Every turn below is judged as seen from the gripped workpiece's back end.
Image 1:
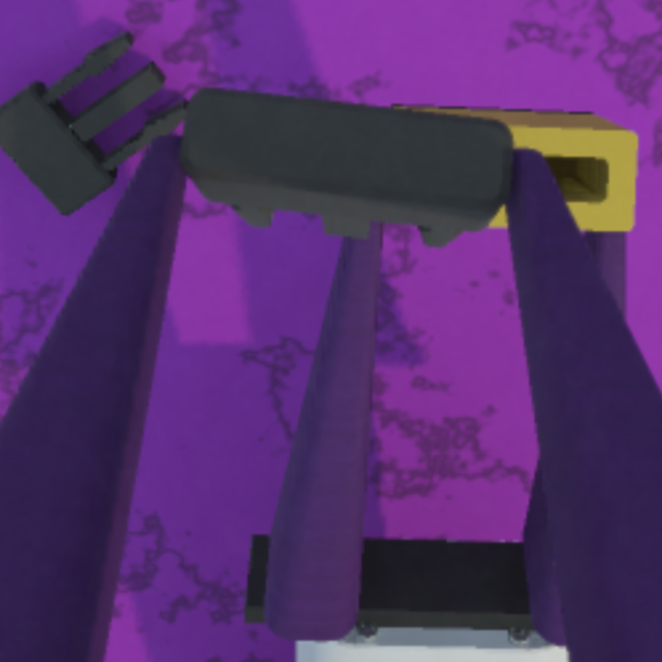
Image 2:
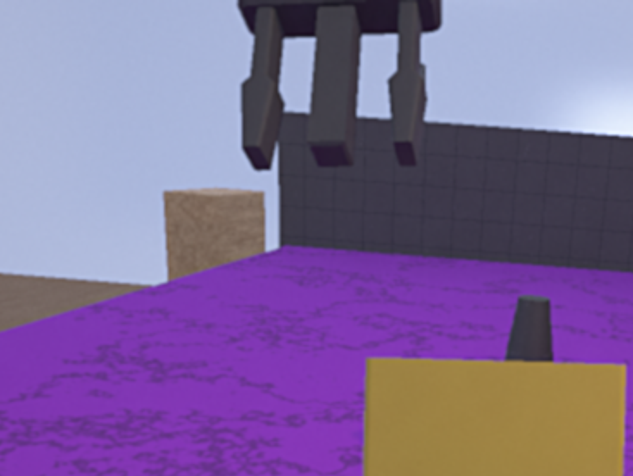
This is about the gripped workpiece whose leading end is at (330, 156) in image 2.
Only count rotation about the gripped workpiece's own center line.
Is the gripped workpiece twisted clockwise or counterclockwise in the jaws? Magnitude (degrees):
Clockwise, 5°
